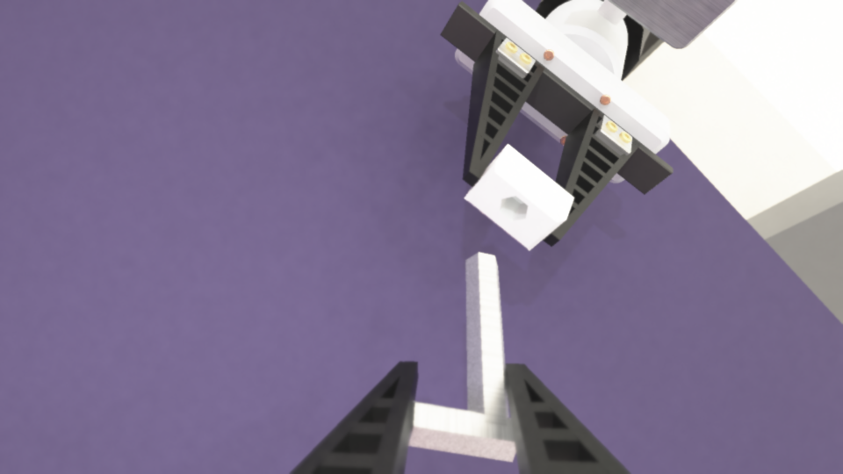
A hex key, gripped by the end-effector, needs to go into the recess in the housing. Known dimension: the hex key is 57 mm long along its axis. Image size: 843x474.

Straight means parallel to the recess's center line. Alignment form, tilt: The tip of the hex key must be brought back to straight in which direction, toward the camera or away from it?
The tip must be brought back 2° away from the camera.

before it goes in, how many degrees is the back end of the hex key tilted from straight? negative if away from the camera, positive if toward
-2°

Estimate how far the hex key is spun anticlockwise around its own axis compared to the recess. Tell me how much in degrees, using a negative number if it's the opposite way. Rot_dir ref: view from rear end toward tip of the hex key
16

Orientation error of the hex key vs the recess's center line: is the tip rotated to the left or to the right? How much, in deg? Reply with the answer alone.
Left, 22°

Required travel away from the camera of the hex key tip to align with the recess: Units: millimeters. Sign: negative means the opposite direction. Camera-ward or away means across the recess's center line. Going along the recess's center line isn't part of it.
-4.5

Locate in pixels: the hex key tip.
(481, 262)

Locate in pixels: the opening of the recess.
(513, 208)

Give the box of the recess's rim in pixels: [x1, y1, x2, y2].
[499, 196, 527, 221]

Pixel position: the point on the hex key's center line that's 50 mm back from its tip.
(489, 426)

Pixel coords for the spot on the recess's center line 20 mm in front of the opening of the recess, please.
(495, 242)

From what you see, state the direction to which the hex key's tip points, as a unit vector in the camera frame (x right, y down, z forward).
[0.06, -0.71, 0.70]

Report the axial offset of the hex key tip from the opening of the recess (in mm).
25.4 mm

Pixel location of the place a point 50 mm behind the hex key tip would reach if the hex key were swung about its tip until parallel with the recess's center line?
(411, 394)

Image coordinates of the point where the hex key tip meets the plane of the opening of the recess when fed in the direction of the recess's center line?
(505, 217)
